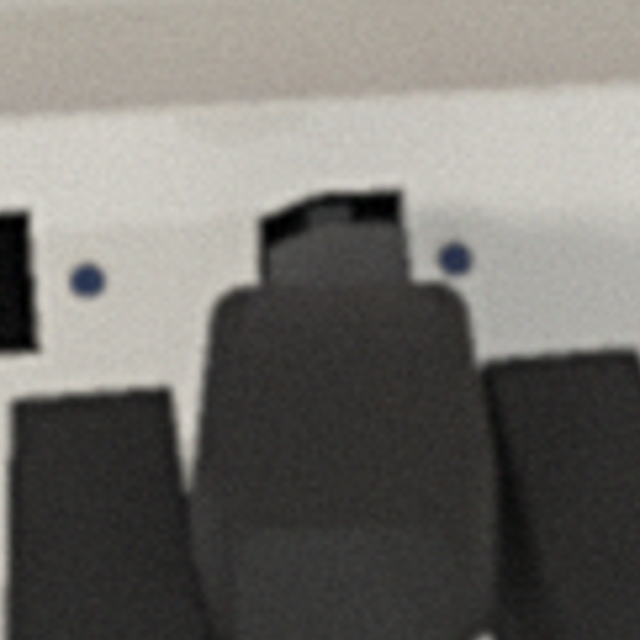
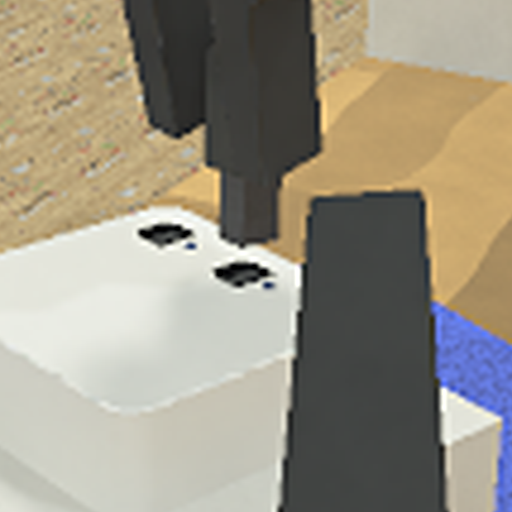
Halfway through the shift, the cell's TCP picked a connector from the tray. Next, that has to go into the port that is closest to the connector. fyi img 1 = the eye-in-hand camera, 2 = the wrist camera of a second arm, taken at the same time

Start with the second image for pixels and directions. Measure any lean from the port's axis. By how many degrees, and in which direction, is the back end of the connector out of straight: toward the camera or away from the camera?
7°, away from the camera
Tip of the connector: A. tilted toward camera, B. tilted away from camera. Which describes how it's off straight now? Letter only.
A
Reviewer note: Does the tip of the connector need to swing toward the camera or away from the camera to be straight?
The tip needs to swing 7° away from the camera.
